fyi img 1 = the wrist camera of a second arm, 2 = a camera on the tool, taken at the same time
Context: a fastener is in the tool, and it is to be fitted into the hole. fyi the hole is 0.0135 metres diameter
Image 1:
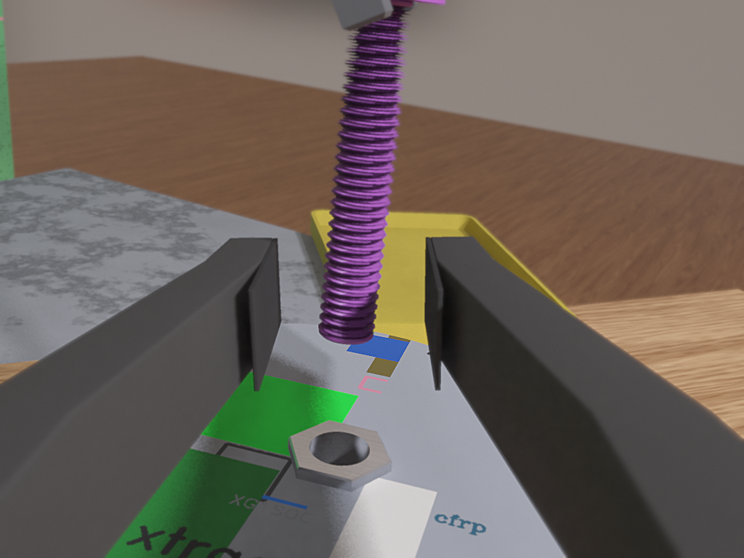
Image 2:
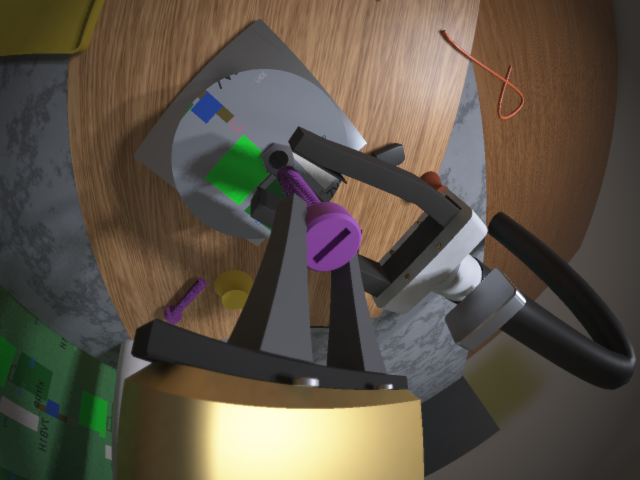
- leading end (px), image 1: [345, 334]
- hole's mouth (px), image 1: [339, 448]
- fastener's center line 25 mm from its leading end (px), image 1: [358, 218]
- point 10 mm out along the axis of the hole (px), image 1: [343, 408]
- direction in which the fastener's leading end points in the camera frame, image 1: [-0.11, 0.94, 0.32]
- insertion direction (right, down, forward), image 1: [-0.09, 0.93, 0.36]
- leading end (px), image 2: [286, 174]
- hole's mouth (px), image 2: [278, 159]
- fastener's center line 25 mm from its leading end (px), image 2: [296, 189]
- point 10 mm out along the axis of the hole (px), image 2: [281, 164]
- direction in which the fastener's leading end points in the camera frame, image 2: [-0.30, -0.52, 0.80]
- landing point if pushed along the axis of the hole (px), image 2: [278, 161]
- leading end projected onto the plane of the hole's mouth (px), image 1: [335, 448]

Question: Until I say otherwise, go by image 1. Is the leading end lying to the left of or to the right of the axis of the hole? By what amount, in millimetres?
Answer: 0.9 mm left

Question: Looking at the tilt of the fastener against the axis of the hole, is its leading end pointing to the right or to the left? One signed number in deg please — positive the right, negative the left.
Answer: -1

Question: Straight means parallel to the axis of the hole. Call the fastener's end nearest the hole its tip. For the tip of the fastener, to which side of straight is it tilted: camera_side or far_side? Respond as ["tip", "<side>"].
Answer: ["tip", "camera_side"]

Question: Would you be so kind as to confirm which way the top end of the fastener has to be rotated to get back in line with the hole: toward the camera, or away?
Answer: Toward

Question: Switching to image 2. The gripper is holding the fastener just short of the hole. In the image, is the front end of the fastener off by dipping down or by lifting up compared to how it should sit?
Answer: down

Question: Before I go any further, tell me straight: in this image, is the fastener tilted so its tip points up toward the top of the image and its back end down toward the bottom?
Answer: No

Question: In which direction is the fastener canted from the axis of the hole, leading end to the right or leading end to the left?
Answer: right

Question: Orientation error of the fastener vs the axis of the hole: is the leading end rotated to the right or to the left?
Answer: right
